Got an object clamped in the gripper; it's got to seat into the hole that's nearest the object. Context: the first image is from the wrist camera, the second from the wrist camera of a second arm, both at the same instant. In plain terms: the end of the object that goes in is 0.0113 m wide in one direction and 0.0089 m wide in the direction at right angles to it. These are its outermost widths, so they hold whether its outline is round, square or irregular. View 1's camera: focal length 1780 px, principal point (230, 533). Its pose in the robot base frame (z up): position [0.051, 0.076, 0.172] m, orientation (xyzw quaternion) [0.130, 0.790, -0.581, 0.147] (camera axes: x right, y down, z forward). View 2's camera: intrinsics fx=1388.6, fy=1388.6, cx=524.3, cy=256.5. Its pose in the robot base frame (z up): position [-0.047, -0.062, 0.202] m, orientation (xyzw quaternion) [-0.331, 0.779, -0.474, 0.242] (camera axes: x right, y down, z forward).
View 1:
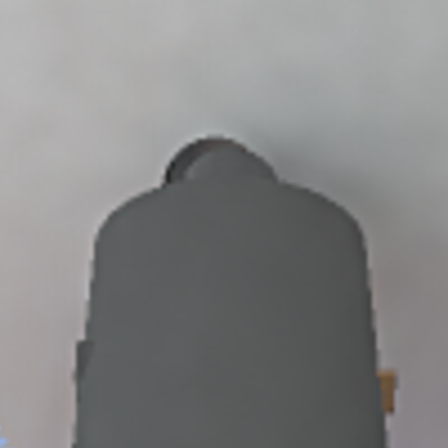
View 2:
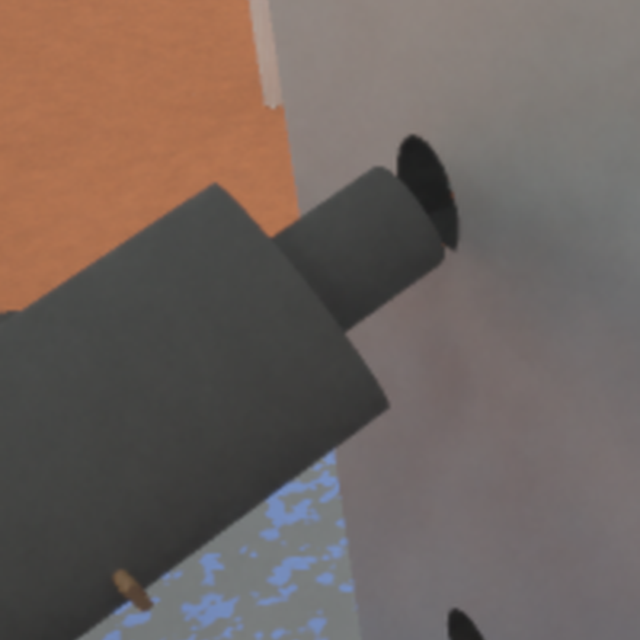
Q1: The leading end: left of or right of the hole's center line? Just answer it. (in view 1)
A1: Right
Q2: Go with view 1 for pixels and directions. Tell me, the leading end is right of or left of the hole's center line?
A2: Right
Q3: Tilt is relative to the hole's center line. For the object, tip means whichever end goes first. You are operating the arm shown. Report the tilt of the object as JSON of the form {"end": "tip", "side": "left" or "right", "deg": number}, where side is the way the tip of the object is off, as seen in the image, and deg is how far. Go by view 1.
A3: {"end": "tip", "side": "left", "deg": 7}
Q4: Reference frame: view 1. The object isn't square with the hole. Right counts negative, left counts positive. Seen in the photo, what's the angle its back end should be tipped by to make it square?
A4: 7°
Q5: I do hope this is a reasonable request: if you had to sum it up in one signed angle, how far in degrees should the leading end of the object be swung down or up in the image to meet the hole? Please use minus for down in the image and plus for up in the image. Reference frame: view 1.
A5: -20°
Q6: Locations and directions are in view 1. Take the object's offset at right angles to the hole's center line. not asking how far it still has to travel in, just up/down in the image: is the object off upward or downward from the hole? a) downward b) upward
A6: b
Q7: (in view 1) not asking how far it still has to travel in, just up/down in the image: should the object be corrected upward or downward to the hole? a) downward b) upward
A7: a
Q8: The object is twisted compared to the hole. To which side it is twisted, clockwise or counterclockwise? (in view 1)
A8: Clockwise
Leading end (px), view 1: (230, 189)
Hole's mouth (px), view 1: (216, 192)
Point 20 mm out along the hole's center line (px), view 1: (190, 225)
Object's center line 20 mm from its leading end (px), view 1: (230, 283)
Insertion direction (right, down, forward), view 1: [0.13, -0.35, 0.93]
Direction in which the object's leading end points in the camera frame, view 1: [0.00, -0.65, 0.76]
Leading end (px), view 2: (411, 212)
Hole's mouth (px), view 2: (427, 198)
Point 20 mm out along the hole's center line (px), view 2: (233, 254)
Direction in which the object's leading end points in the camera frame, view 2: [0.78, -0.57, 0.25]
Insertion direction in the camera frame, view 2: [0.85, -0.27, 0.45]
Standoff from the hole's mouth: 2.8 mm
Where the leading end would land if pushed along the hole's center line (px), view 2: (437, 205)
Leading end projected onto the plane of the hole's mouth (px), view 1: (233, 185)
